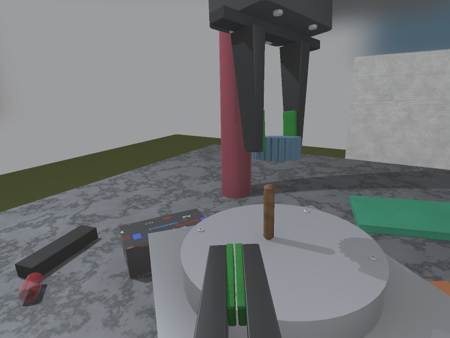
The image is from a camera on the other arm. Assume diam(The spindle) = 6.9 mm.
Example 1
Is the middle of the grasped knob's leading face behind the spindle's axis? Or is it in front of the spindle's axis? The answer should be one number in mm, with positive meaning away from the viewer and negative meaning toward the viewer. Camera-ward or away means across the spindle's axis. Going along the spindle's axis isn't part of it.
6.8

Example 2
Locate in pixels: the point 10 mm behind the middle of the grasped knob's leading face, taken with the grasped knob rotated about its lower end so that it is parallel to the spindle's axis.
(276, 142)

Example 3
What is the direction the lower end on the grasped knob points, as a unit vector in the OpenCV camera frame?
[0.01, 0.99, 0.16]

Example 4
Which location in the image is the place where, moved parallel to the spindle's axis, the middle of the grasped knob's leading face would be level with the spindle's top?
(275, 181)

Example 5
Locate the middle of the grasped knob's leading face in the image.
(276, 158)

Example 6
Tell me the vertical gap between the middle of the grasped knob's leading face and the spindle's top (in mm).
15.5 mm

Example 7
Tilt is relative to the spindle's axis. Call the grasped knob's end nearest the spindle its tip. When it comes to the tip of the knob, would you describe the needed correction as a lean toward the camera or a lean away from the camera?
Away

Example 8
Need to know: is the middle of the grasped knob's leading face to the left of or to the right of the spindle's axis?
Right

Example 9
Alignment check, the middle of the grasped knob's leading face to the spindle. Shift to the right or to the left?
Left

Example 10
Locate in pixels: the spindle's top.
(269, 184)

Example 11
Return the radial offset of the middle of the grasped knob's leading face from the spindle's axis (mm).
7.9 mm

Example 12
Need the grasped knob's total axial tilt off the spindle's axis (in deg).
8.0°
